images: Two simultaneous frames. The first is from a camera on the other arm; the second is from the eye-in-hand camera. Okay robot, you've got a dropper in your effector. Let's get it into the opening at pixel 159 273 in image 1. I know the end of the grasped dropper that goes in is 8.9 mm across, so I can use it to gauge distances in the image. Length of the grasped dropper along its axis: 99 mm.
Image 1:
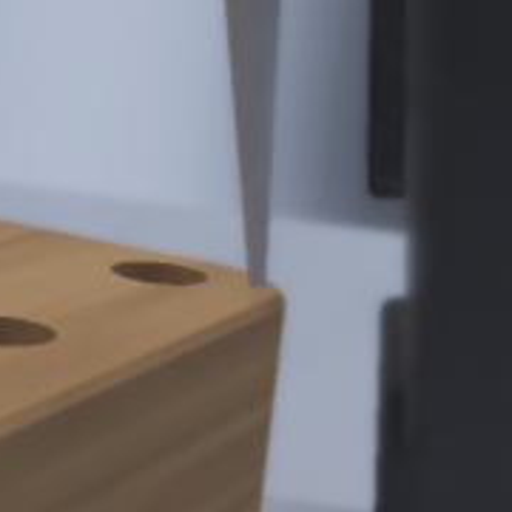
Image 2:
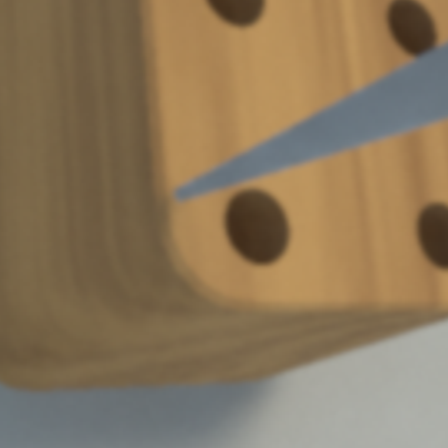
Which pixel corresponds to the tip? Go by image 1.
(257, 285)
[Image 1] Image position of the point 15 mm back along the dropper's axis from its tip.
(254, 134)
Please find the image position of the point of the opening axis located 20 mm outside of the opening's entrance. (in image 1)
(178, 79)
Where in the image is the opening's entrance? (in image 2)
(257, 226)
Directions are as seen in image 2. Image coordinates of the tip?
(180, 194)
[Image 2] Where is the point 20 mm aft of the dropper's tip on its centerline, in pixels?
(297, 145)
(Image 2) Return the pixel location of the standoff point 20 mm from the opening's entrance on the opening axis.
(358, 182)
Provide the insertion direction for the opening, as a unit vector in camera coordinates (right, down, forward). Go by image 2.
[-0.70, 0.35, 0.62]
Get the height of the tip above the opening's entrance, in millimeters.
1.5 mm
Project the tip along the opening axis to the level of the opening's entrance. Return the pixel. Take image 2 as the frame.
(173, 198)
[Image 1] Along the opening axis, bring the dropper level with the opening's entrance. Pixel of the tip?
(255, 300)
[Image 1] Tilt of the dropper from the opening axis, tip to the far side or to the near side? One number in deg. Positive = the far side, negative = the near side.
-2
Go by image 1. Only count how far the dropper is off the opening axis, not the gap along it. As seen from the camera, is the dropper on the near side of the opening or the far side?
near
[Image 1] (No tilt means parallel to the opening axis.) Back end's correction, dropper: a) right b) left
a
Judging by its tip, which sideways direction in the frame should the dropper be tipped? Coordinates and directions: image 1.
Left
